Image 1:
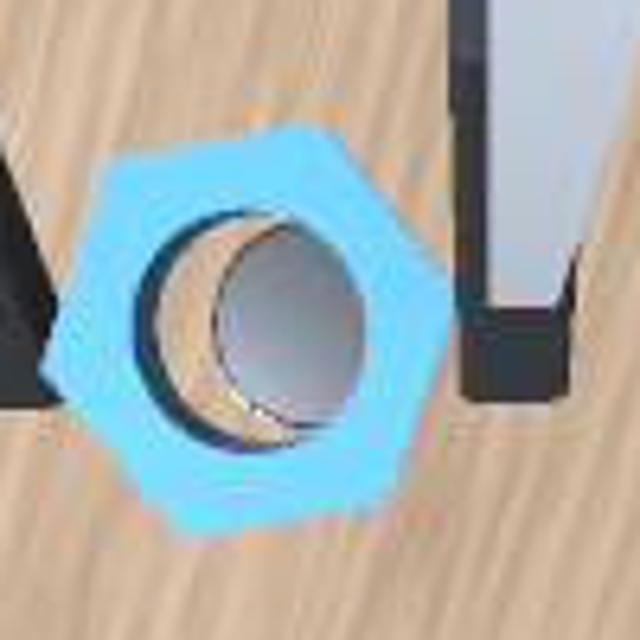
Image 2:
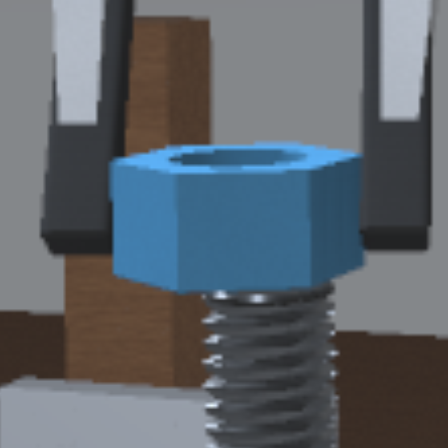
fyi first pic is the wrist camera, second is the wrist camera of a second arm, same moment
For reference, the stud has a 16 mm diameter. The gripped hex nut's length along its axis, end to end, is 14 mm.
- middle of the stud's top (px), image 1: (312, 326)
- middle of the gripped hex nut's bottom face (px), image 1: (266, 329)
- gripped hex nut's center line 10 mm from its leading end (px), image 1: (253, 332)
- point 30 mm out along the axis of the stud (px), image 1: (279, 335)
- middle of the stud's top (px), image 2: (269, 284)
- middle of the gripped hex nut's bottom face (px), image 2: (240, 271)
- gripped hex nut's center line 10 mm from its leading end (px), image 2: (238, 187)
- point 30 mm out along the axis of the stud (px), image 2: (265, 31)
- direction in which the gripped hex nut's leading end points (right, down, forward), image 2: [0.01, 1.00, 0.06]
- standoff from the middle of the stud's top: 1.6 mm
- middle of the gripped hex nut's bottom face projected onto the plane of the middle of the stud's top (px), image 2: (240, 284)
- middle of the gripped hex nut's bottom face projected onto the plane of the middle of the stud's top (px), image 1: (268, 328)

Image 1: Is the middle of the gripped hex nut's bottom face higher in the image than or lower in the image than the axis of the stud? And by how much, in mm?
lower, 0.2 mm

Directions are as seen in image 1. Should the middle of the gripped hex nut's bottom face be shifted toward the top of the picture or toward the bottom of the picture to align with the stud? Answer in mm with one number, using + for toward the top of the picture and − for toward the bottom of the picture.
0.2

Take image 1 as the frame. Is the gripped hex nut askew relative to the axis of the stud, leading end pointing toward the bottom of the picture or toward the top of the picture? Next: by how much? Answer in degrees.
0.0°
